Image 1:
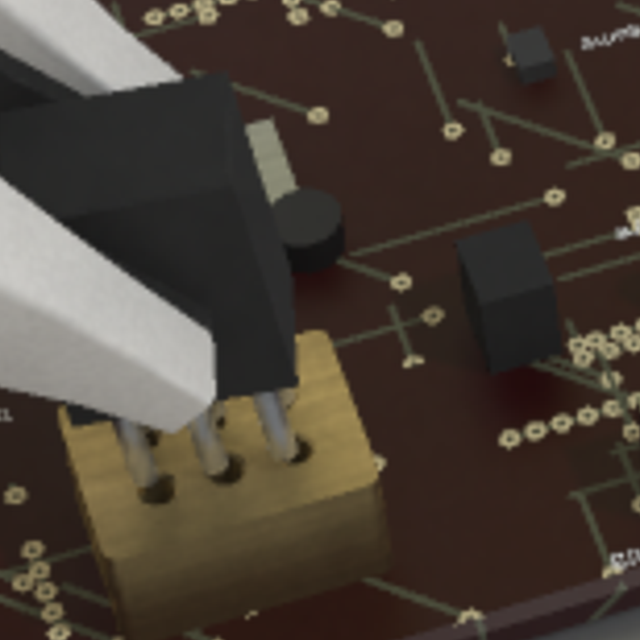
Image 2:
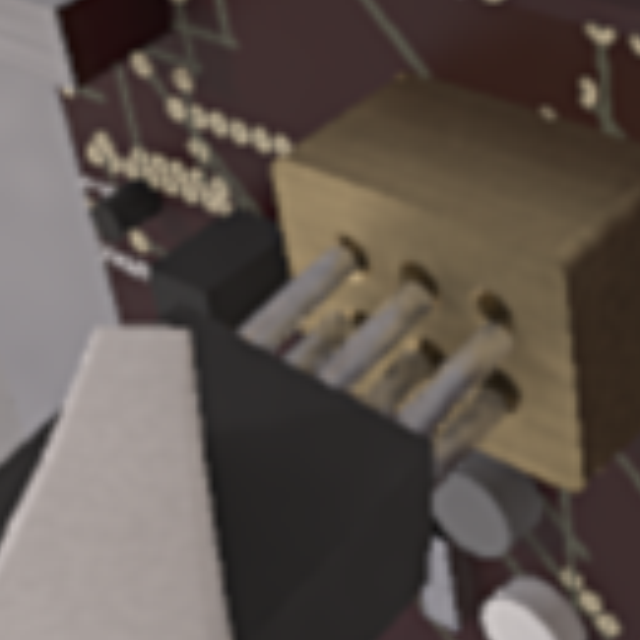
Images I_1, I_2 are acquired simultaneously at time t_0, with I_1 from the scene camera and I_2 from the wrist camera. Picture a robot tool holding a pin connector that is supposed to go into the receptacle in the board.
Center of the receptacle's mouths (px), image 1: (217, 443)
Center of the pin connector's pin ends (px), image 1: (213, 437)
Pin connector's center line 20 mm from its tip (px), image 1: (151, 257)
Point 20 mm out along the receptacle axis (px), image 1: (182, 268)
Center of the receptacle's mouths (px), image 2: (424, 323)
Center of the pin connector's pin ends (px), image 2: (416, 331)
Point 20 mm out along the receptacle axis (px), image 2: (163, 526)
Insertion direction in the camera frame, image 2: [0.69, -0.55, 0.47]
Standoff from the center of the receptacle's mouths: 0.8 mm
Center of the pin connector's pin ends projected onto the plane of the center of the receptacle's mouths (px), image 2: (426, 323)
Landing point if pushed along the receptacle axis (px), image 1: (215, 444)

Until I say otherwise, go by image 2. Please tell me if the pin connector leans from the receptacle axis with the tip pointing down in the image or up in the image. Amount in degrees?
6 deg up

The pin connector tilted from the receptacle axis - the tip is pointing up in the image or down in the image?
Up

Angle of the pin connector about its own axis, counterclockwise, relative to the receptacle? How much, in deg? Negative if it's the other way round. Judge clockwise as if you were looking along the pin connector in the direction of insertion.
-12

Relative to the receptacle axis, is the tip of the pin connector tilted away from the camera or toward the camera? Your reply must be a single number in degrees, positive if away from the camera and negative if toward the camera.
1
